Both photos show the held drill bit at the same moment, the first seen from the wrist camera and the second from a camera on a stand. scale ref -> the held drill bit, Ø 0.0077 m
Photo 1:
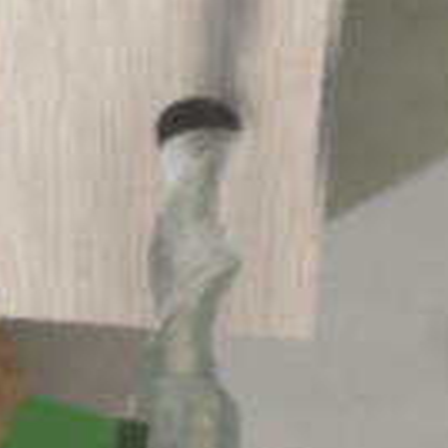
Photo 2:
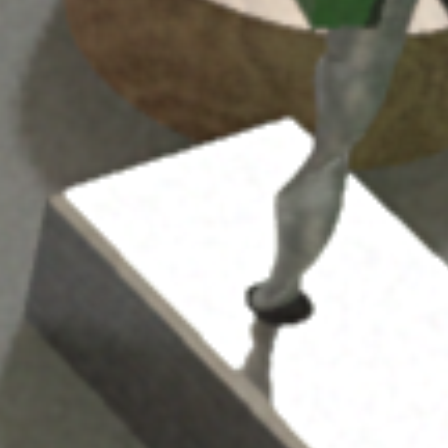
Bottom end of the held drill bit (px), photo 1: [205, 145]
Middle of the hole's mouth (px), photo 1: [198, 133]
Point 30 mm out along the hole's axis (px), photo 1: [169, 368]
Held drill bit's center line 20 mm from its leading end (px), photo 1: [195, 271]
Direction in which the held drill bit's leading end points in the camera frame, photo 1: [0.09, -0.47, 0.88]
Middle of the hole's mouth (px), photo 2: [279, 302]
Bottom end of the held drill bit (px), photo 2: [277, 291]
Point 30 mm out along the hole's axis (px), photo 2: [331, 85]
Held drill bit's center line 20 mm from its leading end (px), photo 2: [322, 162]
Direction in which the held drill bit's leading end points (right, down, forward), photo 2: [-0.14, 0.74, 0.66]
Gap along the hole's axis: 2.0 mm
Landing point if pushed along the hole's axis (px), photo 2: [274, 305]
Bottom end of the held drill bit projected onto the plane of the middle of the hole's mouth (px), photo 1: [206, 132]

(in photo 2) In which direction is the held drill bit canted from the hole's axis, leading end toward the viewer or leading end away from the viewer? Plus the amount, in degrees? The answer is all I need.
Away, 6°

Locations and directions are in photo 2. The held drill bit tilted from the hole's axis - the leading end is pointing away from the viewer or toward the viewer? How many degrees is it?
Away, 6°

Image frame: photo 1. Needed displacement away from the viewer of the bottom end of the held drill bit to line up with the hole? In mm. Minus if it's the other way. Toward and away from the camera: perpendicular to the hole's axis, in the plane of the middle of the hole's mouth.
0.2
